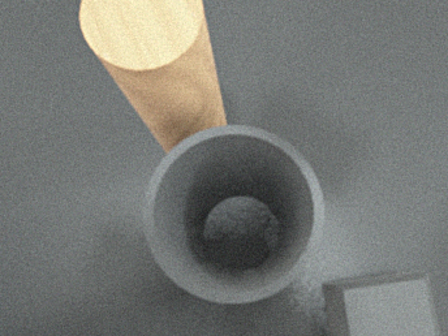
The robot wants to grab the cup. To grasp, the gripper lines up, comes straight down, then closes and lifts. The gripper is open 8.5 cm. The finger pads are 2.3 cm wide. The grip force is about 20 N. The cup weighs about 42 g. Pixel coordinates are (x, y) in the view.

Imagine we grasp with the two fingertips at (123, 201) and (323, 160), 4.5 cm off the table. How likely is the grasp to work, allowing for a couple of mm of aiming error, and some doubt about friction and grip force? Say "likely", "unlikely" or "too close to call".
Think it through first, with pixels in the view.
Way in: clear.
The fingers overlap it by 2.7 cm from their tips.
Width at the pads: 6.0 cm
Once gripped, the pads press on it about 5° from head-on.
Weight: about 42 g
Center of mass: (238, 225), 2.0 cm horizontally from the middle of where it's gripped
The pads can hold that.
Answer: likely
